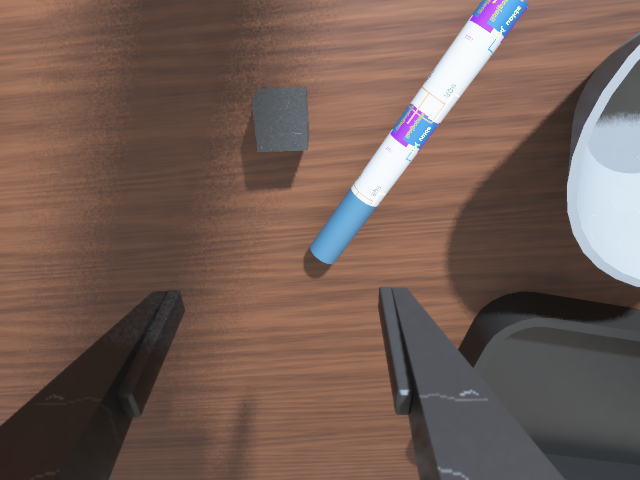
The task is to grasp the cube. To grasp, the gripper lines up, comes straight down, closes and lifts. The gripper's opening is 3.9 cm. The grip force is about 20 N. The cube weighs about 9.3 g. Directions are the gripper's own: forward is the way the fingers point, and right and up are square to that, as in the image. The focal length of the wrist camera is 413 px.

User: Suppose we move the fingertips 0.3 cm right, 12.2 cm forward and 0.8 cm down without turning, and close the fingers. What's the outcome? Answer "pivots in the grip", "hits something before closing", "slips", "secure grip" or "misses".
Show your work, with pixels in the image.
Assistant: Open fingertips: (270, 139) and (354, 137)
Their height above the table: 0.7 cm
Way in: a finger hits the cube at (261, 145).
Answer: hits something before closing

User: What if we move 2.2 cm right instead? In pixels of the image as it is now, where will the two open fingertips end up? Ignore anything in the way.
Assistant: (292, 297) and (489, 294)

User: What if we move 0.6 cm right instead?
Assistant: (215, 299) and (410, 295)

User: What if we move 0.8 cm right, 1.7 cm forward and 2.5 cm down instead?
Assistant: (251, 330) and (397, 328)

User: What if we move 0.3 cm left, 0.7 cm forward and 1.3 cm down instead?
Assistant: (189, 321) and (358, 318)

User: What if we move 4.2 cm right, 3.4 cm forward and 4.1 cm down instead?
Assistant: (369, 326) and (492, 324)

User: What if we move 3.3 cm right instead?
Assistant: (345, 297) and (544, 293)
